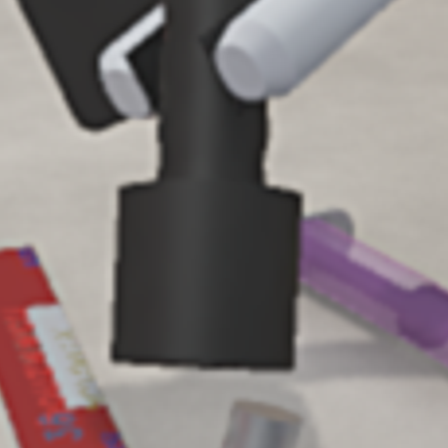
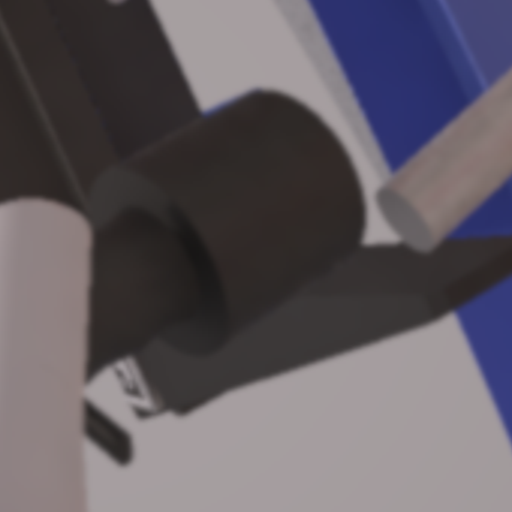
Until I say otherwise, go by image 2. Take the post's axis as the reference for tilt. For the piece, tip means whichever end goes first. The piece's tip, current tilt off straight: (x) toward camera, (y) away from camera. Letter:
y
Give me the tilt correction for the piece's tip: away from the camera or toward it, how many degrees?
Toward the camera, 15°
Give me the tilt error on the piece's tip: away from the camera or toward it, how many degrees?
Away from the camera, 15°
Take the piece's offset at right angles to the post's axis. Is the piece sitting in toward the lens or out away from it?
out
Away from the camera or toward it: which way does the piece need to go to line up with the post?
toward
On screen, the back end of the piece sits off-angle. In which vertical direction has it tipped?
Up
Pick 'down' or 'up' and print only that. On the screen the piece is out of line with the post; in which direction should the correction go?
down
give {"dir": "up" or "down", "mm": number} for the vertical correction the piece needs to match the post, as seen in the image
{"dir": "down", "mm": 9.4}
